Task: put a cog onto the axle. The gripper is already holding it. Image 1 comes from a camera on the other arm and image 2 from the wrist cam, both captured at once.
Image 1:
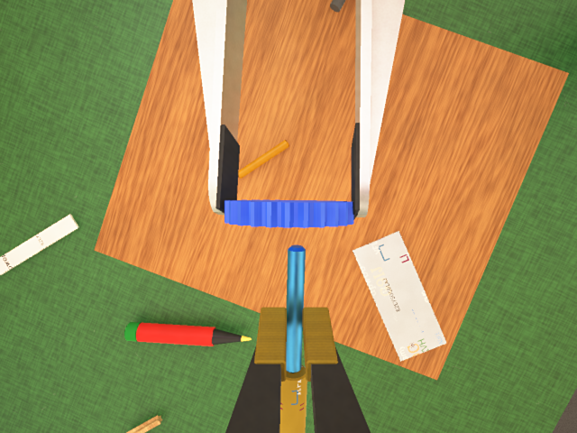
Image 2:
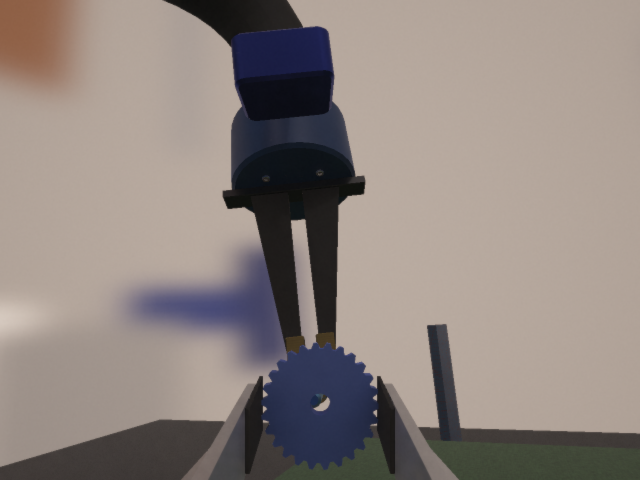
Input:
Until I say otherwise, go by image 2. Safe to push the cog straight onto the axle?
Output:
Not yet. Swing the cog's back end 6° toward the top of the picture, pivoting on its leading end. Move the cog 3.2 mm to the left. Then slide it straight on.
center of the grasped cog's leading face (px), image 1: (289, 221)
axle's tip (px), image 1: (296, 246)
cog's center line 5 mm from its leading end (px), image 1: (289, 208)
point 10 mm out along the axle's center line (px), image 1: (297, 220)
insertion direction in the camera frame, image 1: [-0.03, 0.99, 0.16]
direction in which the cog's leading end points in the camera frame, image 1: [-0.01, 1.00, 0.06]
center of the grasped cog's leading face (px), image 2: (320, 400)
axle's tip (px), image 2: (313, 399)
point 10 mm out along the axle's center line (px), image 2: (312, 401)
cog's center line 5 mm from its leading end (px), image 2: (320, 403)
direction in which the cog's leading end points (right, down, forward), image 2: [0.00, 0.21, 0.98]
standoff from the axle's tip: 9.2 mm
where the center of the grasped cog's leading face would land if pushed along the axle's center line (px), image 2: (320, 399)
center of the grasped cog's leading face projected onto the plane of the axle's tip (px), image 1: (288, 246)
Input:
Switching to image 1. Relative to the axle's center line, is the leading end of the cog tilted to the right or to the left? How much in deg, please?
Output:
1° right
